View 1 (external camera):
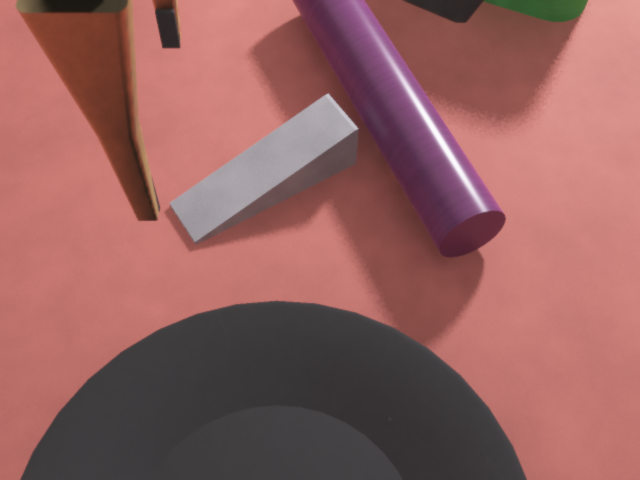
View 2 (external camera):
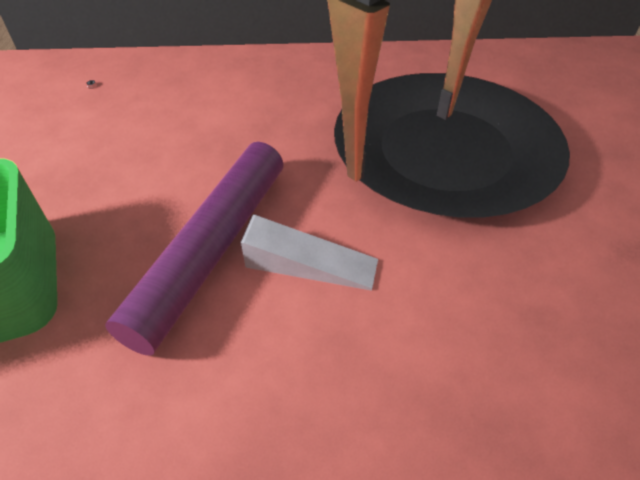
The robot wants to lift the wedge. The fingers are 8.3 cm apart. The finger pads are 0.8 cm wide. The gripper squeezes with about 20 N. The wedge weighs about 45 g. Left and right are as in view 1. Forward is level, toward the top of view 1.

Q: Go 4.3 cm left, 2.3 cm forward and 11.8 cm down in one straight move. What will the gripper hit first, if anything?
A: The table
